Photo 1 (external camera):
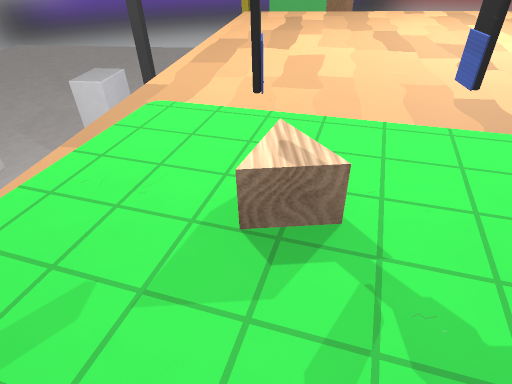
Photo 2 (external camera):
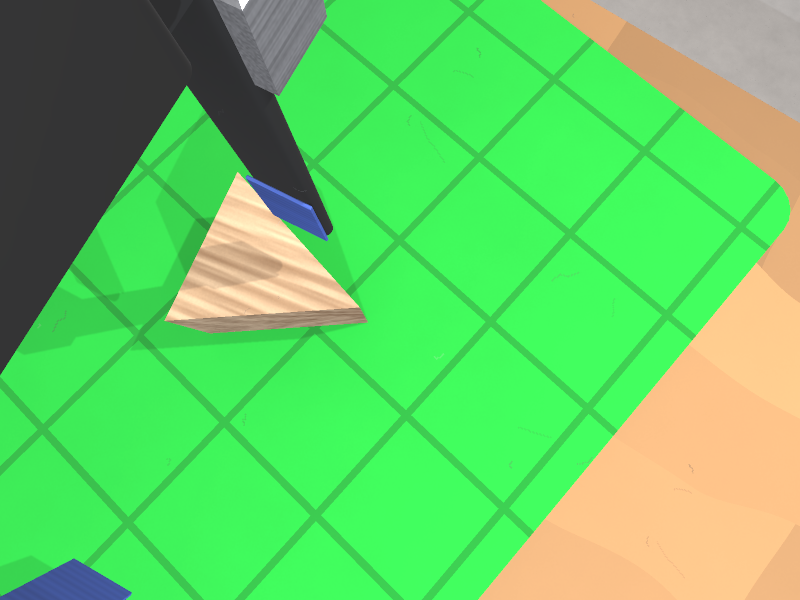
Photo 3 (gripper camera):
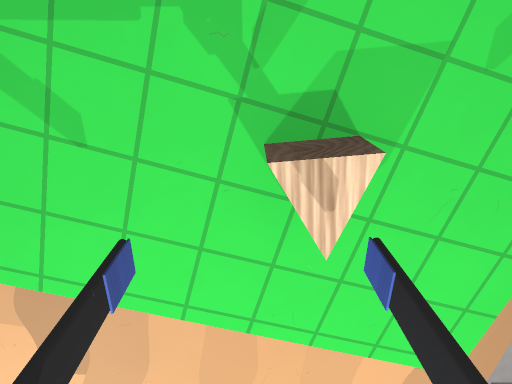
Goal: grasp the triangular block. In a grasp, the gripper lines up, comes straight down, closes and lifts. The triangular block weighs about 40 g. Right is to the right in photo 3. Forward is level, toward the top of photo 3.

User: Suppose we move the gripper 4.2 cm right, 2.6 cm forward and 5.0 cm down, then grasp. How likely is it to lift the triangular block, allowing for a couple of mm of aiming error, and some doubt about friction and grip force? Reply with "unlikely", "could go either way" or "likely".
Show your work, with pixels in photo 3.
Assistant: Open fingertips: (231, 165) and (414, 165)
Their height above the table: 1.6 cm
Way in: clear.
The fingers overlap it by 2.3 cm from their tips.
Width at the pads: 5.6 cm
Once gripped, the pads press on it about 25° from head-on.
Weight: about 40 g
Center of mass: (318, 181), 1.0 cm horizontally from the middle of where it's gripped
The pads can hold that.
Answer: likely

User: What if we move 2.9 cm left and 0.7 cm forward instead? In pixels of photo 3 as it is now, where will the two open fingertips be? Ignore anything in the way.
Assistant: (63, 242) and (302, 241)

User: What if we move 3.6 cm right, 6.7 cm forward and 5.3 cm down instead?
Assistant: (218, 88) and (416, 88)

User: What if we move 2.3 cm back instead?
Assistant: (140, 296) and (359, 294)

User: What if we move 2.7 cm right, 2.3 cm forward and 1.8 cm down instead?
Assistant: (196, 191) and (414, 190)
